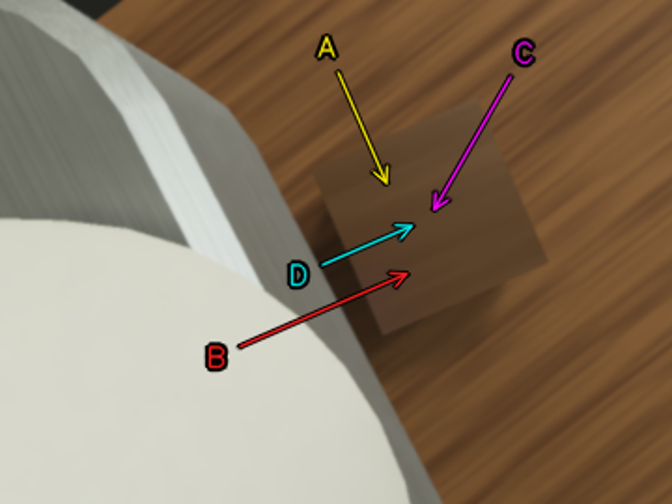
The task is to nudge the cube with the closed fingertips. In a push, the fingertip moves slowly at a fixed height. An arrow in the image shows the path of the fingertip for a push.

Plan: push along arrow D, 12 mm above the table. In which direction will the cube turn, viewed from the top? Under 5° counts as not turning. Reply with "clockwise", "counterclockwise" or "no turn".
no turn
